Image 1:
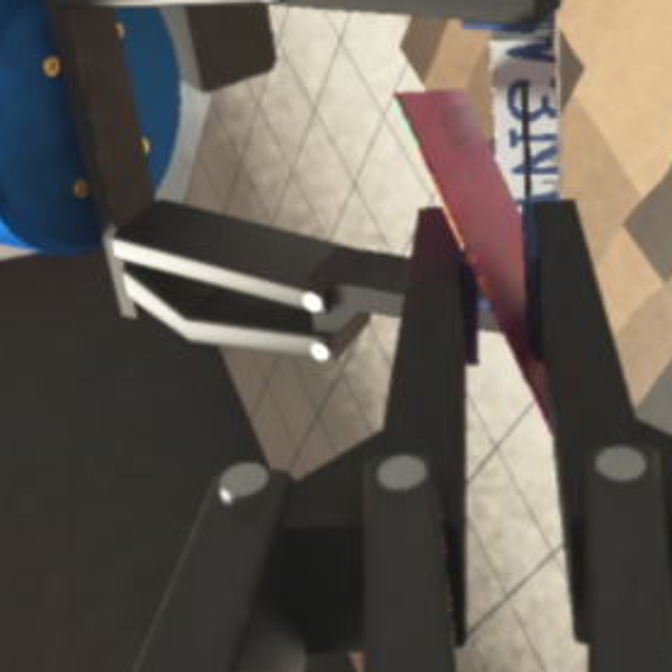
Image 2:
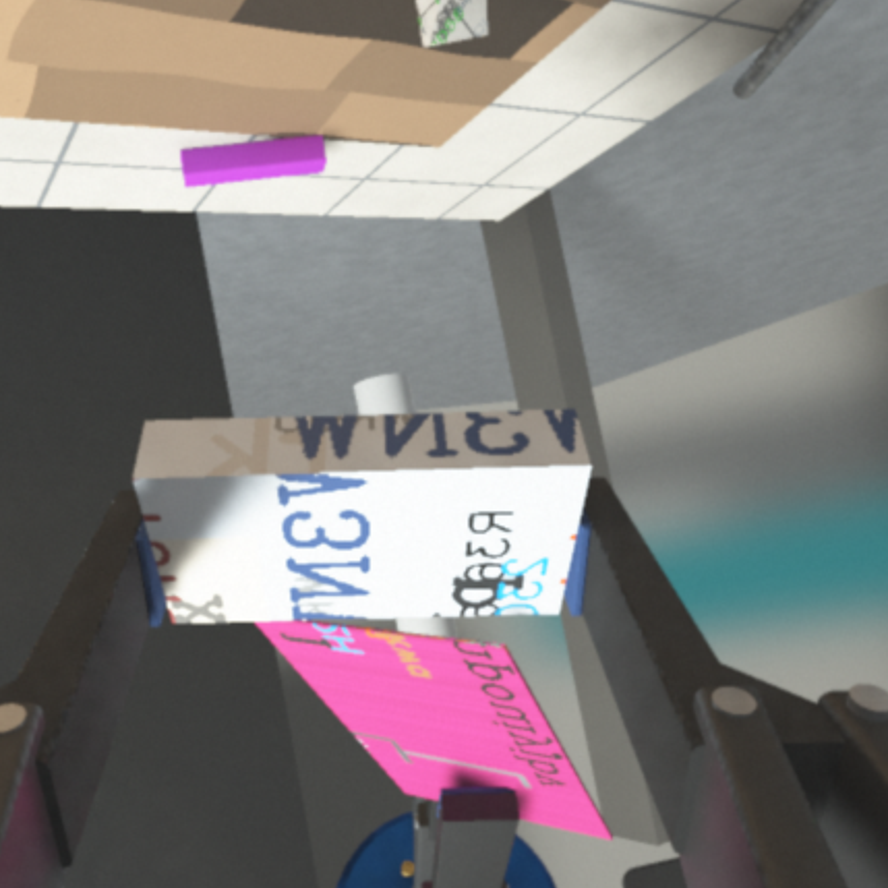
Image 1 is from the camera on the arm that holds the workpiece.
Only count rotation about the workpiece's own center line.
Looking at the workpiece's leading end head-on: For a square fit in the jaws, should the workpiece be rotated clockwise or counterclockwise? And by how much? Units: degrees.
Counterclockwise, 21.6 deg
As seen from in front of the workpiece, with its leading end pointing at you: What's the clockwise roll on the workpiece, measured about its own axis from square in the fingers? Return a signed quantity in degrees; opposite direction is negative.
21.6
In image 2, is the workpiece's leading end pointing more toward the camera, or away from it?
Toward
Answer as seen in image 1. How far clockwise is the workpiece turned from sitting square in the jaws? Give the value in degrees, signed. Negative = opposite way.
-21.6
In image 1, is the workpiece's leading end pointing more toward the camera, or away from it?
Away
